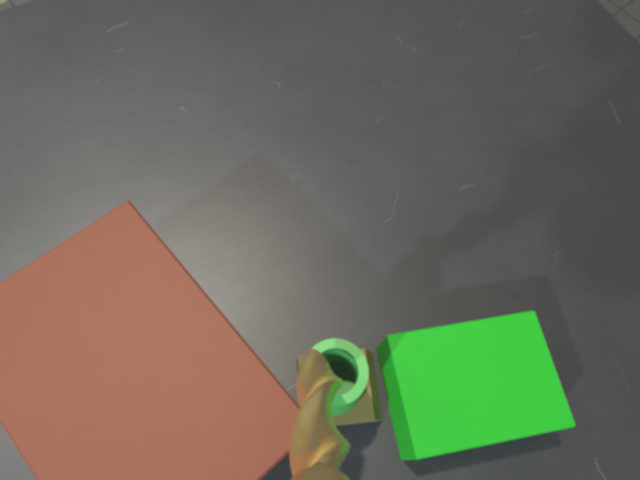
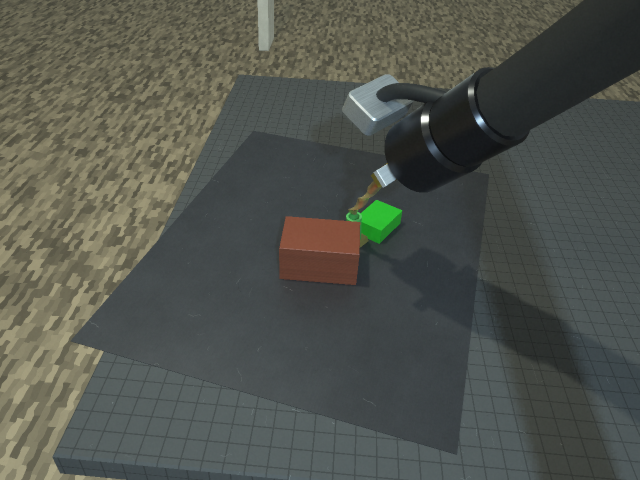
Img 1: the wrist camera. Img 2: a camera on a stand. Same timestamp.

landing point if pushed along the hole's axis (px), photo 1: (320, 373)
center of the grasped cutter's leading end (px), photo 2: (352, 211)
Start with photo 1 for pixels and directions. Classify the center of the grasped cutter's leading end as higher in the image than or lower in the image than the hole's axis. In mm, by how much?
0.5 mm lower
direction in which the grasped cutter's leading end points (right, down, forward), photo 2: [-0.34, 0.39, 0.85]
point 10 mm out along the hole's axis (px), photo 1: (335, 365)
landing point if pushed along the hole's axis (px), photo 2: (352, 218)
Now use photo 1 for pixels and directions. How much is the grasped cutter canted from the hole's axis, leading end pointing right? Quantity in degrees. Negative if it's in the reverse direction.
-1
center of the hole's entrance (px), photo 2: (354, 216)
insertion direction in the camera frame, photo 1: [0.03, 0.39, 0.92]
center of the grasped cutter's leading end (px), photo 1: (319, 367)
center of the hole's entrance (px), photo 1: (335, 371)
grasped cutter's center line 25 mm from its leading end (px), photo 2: (361, 201)
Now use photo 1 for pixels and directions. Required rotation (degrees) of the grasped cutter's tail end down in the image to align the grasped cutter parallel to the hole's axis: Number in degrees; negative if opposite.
-31
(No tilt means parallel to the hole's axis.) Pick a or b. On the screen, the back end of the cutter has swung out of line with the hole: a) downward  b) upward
a
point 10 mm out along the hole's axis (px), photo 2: (354, 209)
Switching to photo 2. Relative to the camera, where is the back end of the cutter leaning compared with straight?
Toward the camera
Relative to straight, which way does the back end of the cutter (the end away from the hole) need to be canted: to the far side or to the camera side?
Far side
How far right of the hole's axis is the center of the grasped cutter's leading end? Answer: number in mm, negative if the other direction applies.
-2.3
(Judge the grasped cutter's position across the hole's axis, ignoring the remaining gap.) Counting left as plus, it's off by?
2.3 mm
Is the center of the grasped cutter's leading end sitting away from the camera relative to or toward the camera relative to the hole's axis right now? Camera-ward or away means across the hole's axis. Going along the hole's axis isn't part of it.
toward
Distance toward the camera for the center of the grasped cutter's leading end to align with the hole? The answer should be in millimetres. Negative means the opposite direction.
-3.3
